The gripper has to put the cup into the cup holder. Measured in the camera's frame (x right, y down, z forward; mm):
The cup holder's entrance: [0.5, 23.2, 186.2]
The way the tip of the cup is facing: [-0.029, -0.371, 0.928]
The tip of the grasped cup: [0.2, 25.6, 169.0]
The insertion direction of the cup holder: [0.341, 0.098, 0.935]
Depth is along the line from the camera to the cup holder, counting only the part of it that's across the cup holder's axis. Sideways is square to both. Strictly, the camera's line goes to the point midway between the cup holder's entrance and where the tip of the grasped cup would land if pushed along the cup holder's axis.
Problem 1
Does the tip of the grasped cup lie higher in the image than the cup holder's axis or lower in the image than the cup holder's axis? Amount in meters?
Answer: lower, 0.0046 m
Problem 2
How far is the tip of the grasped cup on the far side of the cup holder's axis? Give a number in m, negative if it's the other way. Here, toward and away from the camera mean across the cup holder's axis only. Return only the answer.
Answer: -0.0051
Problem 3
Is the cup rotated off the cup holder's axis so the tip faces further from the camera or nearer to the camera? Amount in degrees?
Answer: further, 19°
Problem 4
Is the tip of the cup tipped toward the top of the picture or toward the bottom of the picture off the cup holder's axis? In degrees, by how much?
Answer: up, 30°
